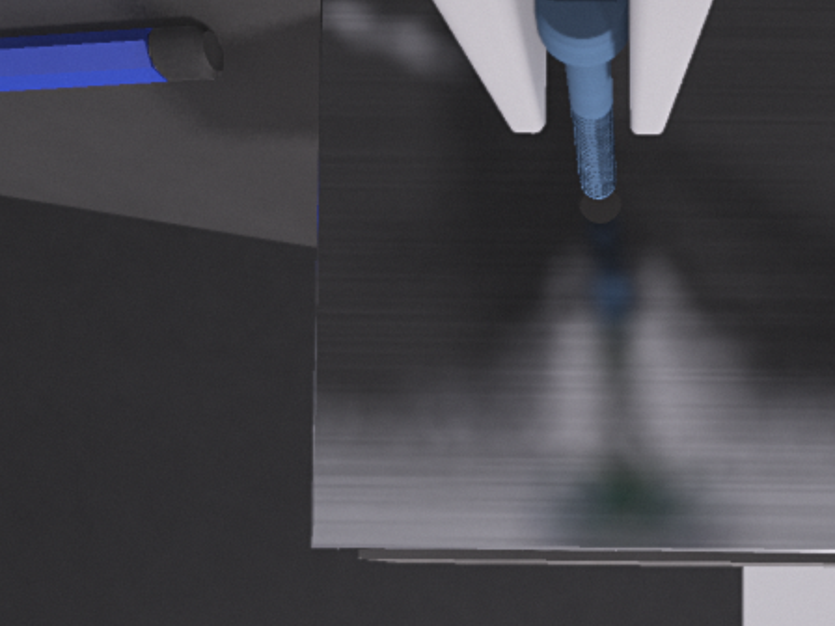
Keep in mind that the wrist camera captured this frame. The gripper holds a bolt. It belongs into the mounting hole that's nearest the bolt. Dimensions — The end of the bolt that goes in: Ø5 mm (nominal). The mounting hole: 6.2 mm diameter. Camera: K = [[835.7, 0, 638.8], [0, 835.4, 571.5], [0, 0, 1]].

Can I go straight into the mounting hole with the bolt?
Yes. It's lined up and straight, so slide it straight in.
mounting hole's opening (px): (600, 202)
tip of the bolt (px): (598, 182)
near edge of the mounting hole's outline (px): (602, 223)
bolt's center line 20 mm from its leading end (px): (591, 96)
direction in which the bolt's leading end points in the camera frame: [-0.01, 0.02, 1.00]
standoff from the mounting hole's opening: 6.5 mm
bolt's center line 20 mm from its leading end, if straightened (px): (589, 96)
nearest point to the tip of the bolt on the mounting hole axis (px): (598, 180)
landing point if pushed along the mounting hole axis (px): (600, 203)
